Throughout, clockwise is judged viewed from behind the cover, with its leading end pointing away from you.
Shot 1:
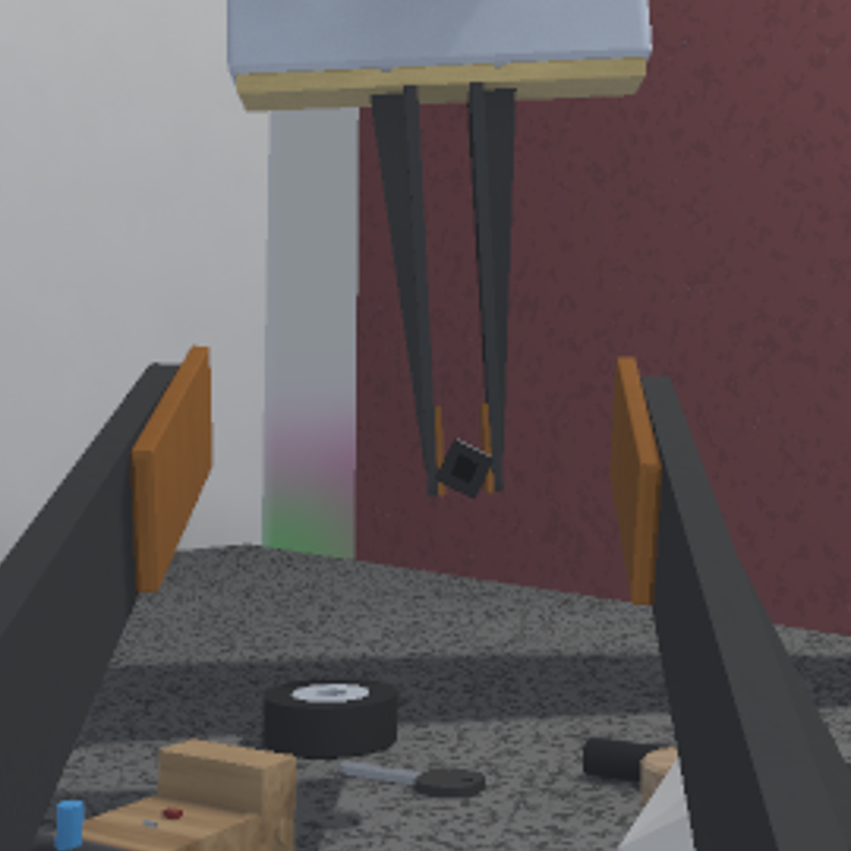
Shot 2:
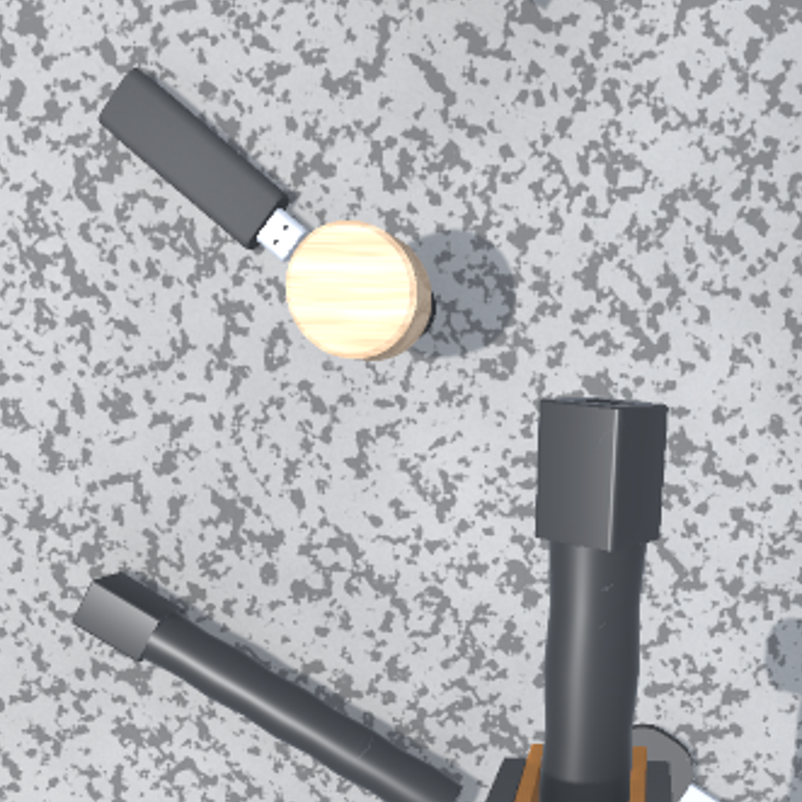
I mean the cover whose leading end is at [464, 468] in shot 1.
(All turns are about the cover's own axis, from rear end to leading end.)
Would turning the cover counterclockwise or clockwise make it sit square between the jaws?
Clockwise
